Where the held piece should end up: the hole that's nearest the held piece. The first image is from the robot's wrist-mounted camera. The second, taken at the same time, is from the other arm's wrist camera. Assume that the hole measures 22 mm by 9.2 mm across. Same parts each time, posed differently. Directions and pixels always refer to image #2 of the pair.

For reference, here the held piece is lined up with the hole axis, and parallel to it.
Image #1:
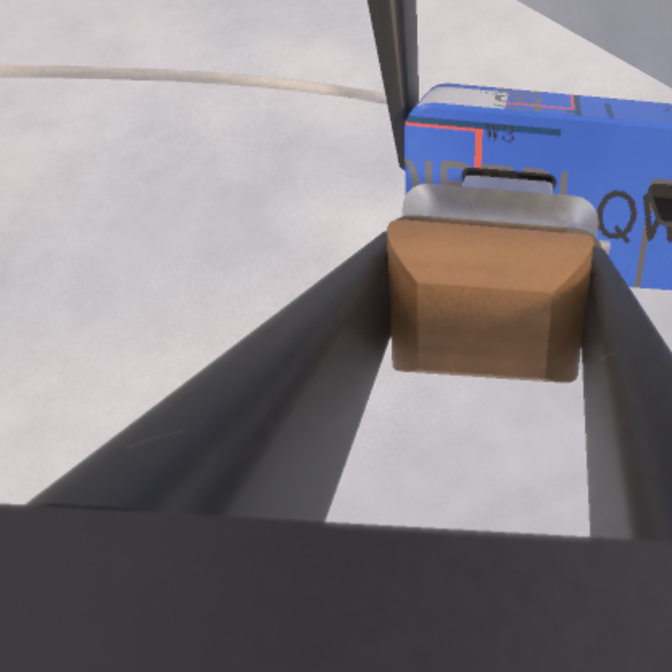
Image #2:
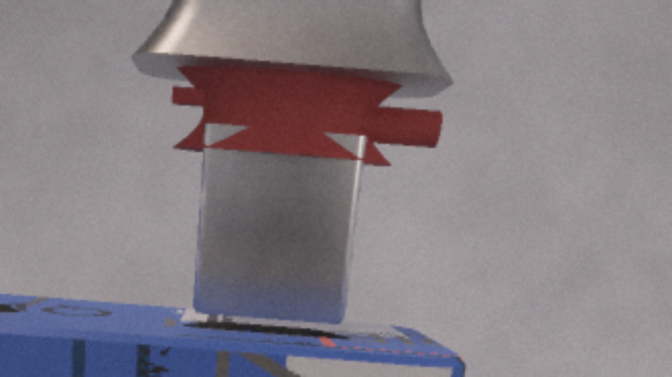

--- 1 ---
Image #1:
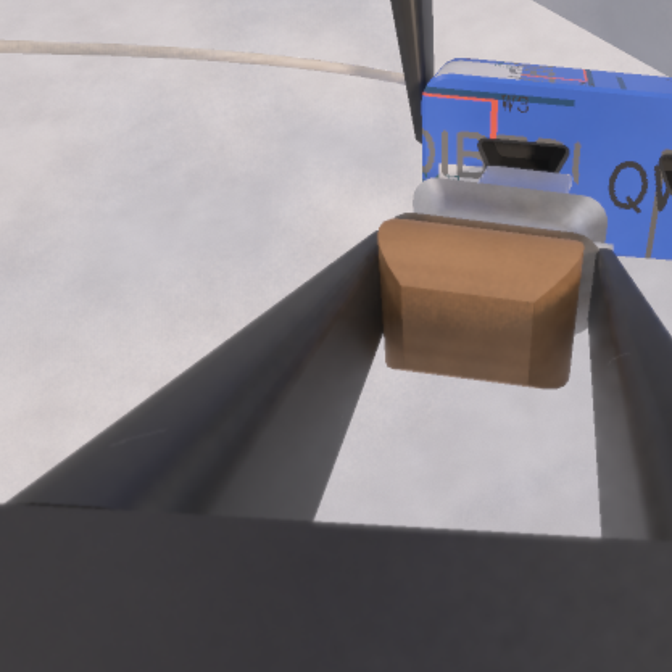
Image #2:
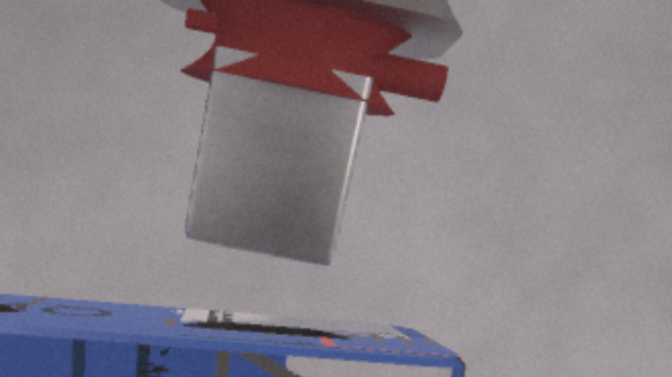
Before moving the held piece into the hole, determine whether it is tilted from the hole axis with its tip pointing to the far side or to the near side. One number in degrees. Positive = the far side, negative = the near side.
-3

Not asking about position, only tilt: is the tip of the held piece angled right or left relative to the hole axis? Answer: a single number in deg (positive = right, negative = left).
-6

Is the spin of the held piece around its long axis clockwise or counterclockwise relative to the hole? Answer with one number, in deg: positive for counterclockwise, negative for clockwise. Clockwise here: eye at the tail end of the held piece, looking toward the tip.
0

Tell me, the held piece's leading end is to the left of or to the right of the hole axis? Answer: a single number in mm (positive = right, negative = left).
-2.3

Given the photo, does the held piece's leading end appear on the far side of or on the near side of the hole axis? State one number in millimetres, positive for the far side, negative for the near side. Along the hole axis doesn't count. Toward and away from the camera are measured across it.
+2.7
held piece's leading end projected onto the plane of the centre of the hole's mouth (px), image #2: (250, 325)
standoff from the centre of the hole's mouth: 10.4 mm

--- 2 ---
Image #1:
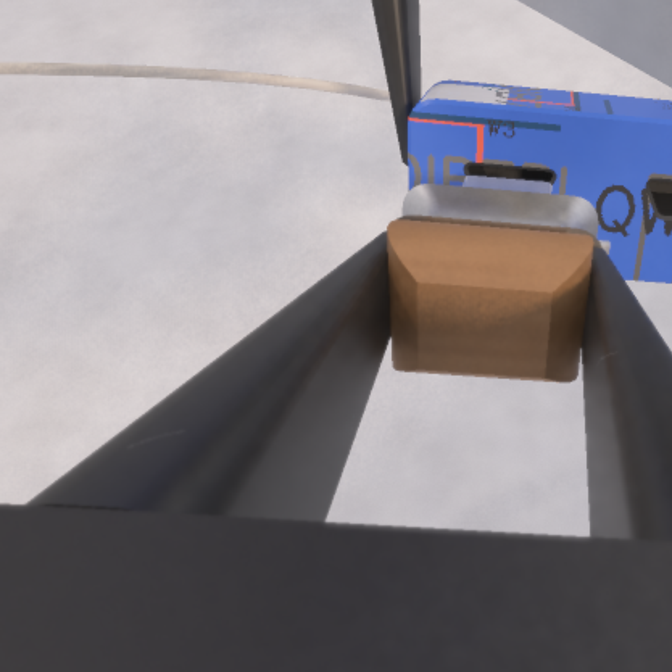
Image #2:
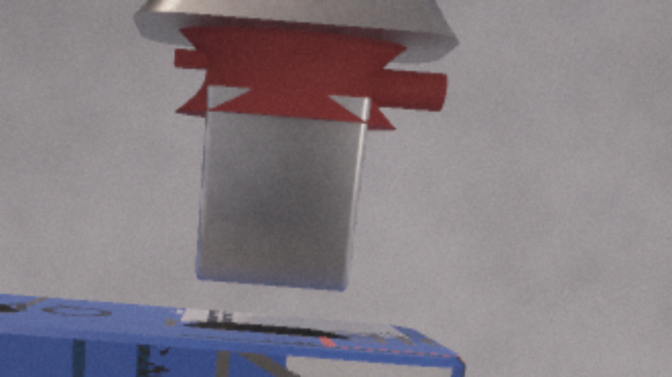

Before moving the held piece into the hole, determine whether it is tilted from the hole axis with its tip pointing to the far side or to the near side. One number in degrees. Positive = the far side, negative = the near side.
0

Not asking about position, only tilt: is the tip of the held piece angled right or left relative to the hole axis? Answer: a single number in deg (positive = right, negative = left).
0

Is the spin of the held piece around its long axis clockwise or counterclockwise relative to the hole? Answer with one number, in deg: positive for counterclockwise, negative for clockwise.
0

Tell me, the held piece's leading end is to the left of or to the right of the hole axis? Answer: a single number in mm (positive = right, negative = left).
0.0

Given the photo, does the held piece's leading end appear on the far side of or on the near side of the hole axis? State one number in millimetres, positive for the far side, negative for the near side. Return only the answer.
+0.1
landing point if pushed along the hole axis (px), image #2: (265, 328)
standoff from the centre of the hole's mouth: 6.3 mm
